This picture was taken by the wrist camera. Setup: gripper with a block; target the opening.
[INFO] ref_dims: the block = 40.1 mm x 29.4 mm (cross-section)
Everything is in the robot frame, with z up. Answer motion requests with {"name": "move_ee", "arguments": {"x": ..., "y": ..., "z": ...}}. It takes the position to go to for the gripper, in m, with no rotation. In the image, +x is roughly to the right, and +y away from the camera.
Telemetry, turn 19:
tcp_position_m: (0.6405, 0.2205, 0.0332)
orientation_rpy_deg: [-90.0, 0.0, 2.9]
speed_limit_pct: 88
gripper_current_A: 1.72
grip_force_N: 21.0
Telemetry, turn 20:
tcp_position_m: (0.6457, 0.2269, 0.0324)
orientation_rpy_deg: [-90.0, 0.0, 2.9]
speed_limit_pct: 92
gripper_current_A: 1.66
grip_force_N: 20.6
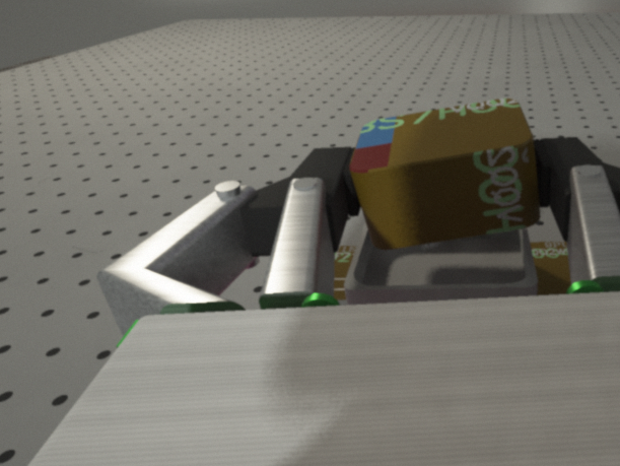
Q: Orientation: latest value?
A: [-90.0, 0.0, 2.9]
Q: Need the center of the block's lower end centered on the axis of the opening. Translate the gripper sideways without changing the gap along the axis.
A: {"name": "move_ee", "arguments": {"x": 0.6425, "y": 0.2228, "z": 0.0324}}
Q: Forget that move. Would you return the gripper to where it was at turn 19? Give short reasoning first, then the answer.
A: Now at (0.6457, 0.2269, 0.0324)
Move by (-0.0052, -0.0064, 0.0008)
x: 0.6457 - 0.0052 = 0.6405
y: 0.2269 - 0.0064 = 0.2205
z: 0.0324 + 0.0008 = 0.0332
=> {"name": "move_ee", "arguments": {"x": 0.6405, "y": 0.2205, "z": 0.0332}}
